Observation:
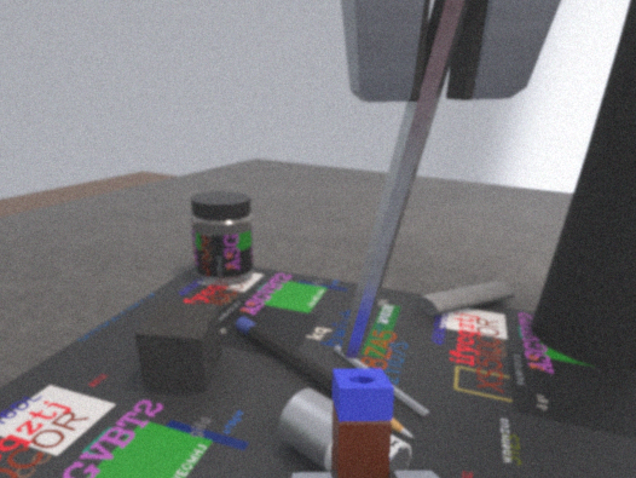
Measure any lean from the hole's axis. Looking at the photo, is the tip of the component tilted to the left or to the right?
To the left.

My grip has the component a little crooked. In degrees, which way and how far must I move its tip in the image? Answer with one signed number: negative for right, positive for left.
-11°

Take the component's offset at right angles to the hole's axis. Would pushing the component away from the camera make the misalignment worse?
Yes

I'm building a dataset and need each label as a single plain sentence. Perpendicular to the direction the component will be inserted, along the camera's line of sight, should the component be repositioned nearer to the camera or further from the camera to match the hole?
It should be repositioned nearer to the camera.

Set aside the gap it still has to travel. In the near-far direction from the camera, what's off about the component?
It's too far from the camera.

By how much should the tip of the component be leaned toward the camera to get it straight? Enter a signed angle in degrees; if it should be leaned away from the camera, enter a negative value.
23°

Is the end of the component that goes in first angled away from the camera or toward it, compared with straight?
away

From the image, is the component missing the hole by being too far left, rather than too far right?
Yes
